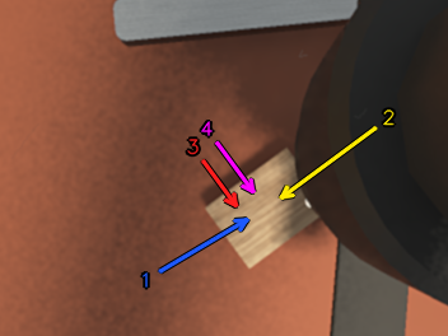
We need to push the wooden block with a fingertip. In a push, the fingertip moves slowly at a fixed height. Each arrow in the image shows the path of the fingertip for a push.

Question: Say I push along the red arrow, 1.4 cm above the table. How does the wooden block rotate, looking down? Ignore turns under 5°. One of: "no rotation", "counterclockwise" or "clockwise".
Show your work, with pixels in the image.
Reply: The push goes from (203, 161) to (235, 205).
In the image, it goes mostly down.
The center of mass is at (267, 207).
The push's line passes left of the center of mass.
Pushing down, left of the center of mass, turns it counterclockwise.
Answer: counterclockwise
